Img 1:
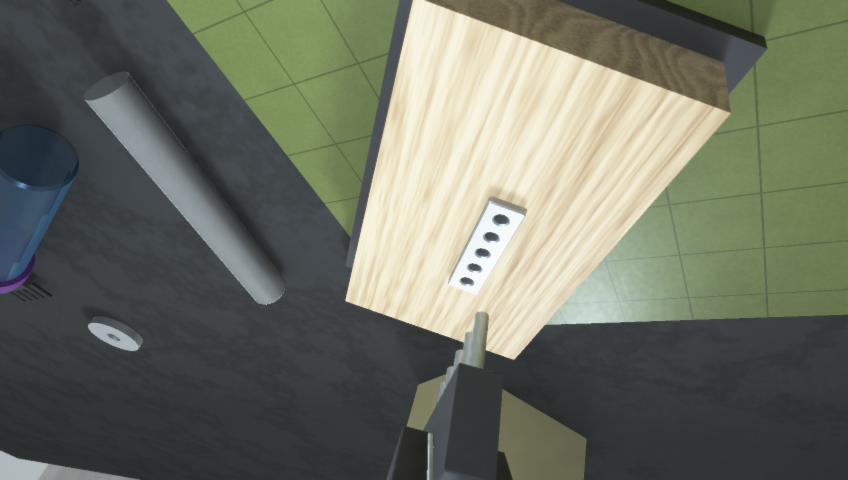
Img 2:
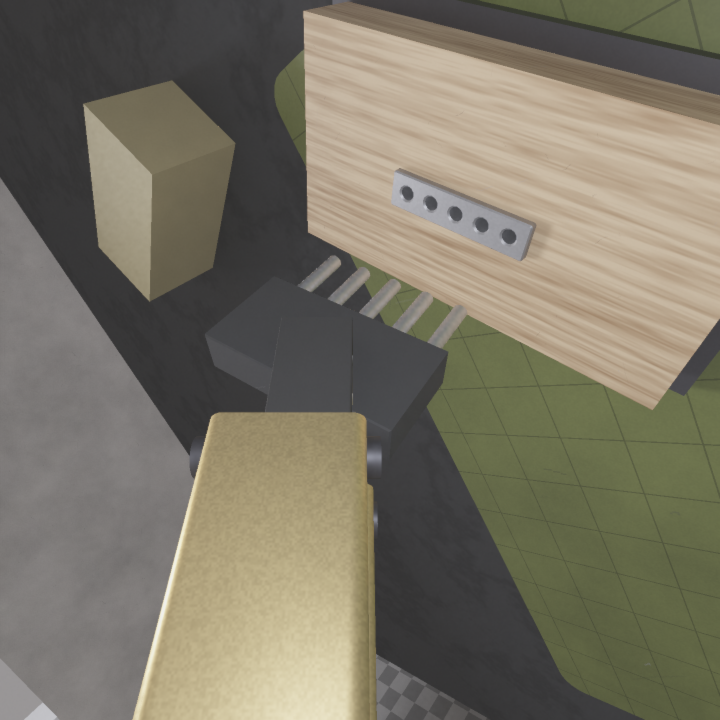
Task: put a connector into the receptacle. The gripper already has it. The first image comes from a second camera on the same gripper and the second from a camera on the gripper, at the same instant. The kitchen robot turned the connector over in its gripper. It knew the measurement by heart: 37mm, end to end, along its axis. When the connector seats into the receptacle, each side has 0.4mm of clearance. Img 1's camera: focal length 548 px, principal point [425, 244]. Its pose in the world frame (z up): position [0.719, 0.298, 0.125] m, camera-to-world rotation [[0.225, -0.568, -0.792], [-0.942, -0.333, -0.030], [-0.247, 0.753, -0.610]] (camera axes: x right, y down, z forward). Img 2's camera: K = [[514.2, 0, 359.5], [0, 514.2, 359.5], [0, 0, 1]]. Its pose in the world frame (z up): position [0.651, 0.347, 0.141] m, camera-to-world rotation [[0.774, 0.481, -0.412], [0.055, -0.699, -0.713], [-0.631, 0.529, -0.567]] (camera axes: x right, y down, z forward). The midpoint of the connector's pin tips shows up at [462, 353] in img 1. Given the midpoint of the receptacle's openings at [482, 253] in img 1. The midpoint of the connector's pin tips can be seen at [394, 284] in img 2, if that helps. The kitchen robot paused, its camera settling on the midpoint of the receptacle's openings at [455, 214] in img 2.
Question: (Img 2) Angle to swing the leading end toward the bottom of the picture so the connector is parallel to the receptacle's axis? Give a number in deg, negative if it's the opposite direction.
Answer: 7

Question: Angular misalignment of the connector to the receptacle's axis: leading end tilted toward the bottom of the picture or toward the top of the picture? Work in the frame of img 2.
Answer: Up

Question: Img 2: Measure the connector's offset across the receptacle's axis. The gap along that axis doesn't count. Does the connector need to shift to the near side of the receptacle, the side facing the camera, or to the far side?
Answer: far

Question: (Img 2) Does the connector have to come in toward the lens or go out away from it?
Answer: out

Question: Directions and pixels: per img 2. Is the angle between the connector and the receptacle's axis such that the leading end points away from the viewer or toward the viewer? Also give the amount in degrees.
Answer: 1 degree away

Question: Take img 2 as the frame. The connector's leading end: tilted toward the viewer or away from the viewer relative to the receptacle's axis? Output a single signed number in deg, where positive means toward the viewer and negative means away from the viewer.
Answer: -1
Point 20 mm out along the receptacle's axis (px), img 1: [468, 310]
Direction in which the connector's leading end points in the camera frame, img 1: [0.16, -0.70, 0.69]
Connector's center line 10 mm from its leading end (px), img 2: [371, 310]
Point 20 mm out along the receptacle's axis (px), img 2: [412, 244]
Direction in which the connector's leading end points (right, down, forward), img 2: [0.54, -0.62, 0.57]
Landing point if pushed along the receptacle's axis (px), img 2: [476, 223]
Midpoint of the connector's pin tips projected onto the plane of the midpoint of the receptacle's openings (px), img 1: [488, 240]

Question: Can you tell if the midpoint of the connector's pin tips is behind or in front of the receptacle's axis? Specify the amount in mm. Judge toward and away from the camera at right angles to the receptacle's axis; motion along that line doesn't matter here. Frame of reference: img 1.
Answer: 6.7 mm in front
